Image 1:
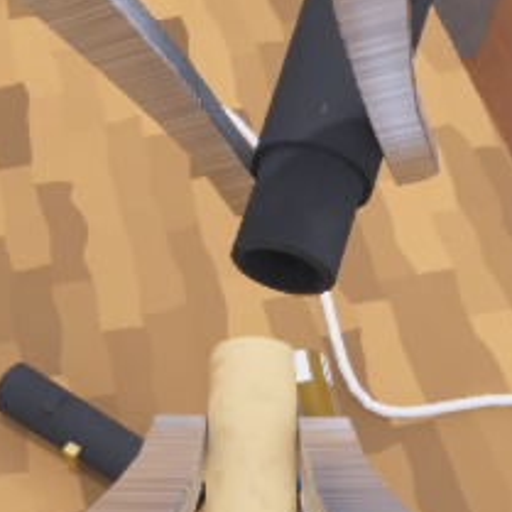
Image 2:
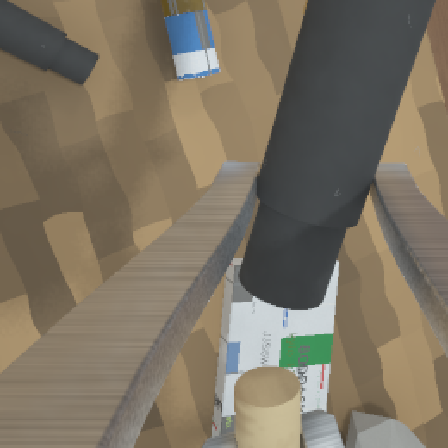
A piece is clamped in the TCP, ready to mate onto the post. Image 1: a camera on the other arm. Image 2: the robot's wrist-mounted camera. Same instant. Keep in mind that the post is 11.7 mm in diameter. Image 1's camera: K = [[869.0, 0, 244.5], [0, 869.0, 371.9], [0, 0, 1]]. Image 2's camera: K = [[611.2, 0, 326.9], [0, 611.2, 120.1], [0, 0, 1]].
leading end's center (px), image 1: [281, 270]
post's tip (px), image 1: [252, 355]
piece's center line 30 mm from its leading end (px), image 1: [334, 106]
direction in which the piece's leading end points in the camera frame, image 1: [-0.29, 0.91, -0.30]
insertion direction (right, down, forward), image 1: [-0.02, 0.92, -0.39]
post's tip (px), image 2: [267, 385]
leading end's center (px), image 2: [281, 287]
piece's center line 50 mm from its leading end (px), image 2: [364, 21]
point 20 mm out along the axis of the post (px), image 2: [266, 281]
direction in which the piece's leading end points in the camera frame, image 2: [-0.30, 0.94, 0.16]
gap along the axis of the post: 15.9 mm
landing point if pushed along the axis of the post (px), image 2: [281, 365]
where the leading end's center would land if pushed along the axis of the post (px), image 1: [282, 368]
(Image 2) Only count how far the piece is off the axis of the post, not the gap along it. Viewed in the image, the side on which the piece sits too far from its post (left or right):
Right
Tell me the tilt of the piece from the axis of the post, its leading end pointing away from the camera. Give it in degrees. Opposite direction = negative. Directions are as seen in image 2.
-1
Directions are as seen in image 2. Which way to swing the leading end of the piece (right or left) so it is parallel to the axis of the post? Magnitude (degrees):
right, 17 deg
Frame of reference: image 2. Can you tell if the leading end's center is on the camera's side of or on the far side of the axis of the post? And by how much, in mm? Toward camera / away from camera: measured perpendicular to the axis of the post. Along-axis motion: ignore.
far side, 5.8 mm
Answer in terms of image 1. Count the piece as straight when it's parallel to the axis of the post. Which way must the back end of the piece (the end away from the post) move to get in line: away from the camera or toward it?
Away from the camera
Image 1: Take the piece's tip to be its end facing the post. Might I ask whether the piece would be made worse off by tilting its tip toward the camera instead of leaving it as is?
No
